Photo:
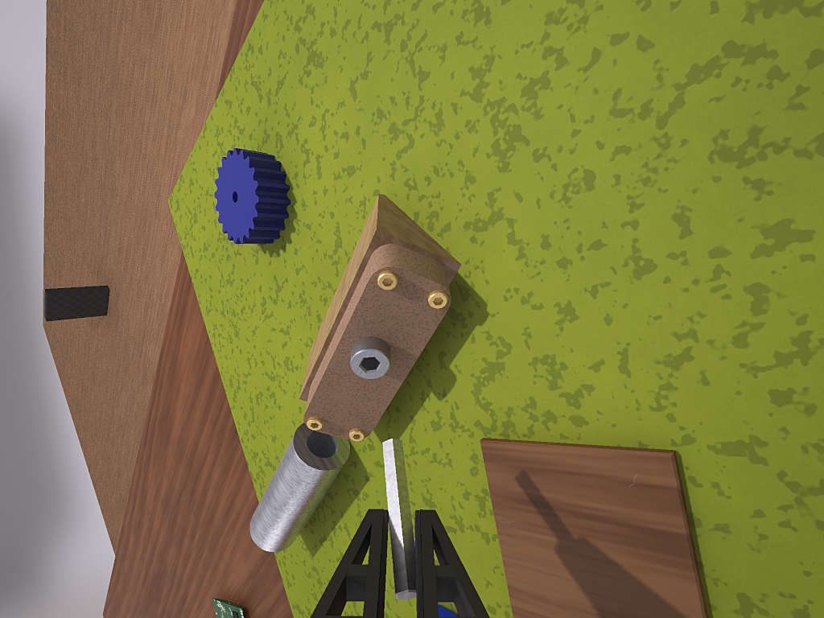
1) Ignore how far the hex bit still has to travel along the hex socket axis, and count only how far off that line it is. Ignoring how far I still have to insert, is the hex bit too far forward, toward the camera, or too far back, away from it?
It's too far forward.
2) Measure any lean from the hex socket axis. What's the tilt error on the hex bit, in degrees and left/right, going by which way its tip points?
5° left
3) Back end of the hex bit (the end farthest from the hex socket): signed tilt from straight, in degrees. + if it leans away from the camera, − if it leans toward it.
7°
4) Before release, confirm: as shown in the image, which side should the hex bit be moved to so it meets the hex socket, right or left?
Left
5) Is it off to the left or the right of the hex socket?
right
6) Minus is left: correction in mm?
-7.6 mm
